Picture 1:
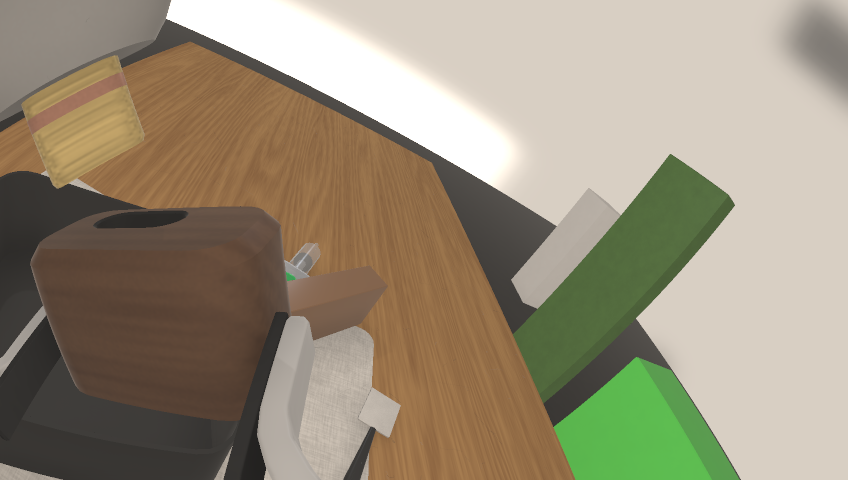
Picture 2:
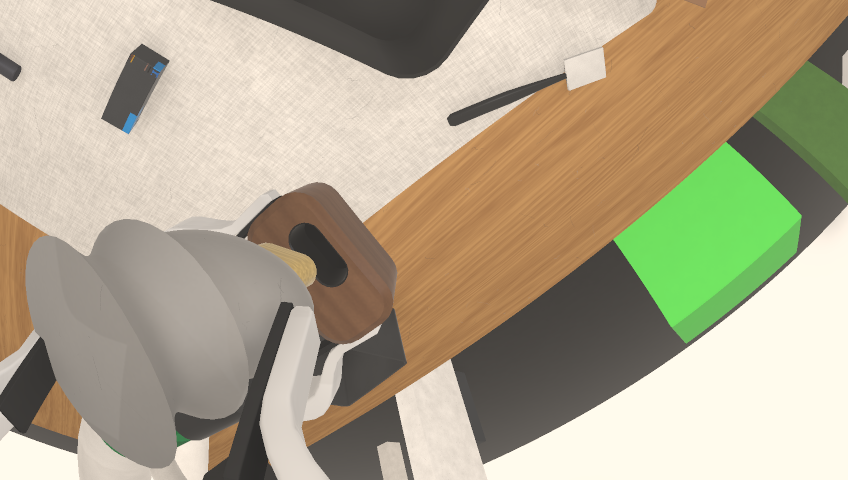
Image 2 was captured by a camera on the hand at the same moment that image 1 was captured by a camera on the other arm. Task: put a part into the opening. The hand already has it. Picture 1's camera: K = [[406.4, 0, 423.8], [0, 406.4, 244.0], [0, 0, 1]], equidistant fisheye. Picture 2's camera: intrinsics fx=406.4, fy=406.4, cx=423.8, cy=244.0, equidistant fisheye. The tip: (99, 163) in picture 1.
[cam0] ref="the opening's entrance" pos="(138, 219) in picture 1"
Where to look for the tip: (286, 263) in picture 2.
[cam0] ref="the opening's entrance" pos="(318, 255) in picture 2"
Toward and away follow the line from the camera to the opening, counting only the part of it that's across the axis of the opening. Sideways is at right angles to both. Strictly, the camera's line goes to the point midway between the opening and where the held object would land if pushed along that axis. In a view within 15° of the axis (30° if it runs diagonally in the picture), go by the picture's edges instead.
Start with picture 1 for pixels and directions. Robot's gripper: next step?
Tilt the part's rear end 16.8° to the right, pivoting on its tip. Twist it 40.3° clockwise, as seen from its rear end. Move the part 5.6 mm to the right. Then push it straight in.
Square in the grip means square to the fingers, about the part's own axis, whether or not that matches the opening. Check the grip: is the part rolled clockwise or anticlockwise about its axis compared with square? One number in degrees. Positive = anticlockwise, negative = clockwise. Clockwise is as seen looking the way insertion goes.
-12.2
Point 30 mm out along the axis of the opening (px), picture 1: (124, 45)
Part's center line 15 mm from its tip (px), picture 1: (69, 81)
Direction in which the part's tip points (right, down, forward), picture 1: [0.19, 0.83, 0.52]
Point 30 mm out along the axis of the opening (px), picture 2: (284, 297)
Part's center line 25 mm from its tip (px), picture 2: (217, 292)
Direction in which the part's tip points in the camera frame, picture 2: [0.27, -0.19, 0.94]
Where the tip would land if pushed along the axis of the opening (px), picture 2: (298, 251)
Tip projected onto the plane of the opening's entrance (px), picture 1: (109, 225)
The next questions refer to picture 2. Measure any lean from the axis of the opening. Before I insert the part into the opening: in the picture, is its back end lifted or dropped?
Lifted
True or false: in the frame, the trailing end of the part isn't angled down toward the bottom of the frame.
True
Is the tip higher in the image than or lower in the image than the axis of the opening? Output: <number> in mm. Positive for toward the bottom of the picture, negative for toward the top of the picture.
-1.2
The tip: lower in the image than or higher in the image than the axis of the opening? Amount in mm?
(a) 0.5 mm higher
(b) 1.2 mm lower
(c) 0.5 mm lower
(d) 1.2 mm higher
d
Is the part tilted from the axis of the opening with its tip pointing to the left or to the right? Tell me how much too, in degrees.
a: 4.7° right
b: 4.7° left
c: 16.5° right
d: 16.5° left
c
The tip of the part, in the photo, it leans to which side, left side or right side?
right
